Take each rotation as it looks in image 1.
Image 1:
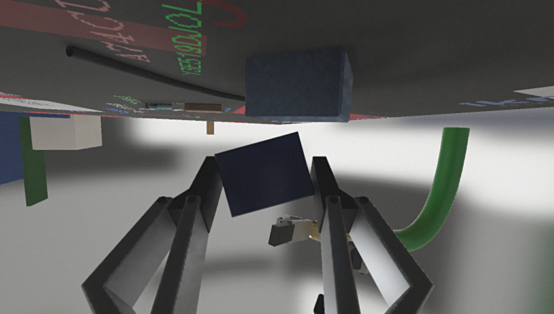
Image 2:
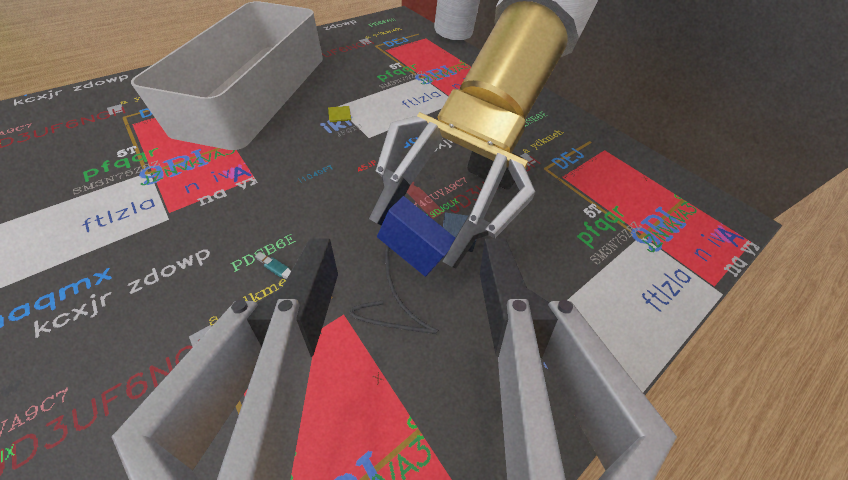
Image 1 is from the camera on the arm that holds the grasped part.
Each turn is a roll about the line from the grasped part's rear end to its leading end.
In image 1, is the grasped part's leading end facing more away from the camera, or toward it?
away
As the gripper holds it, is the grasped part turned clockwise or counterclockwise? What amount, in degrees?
15.4 degrees counterclockwise
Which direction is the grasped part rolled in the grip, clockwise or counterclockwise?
counterclockwise
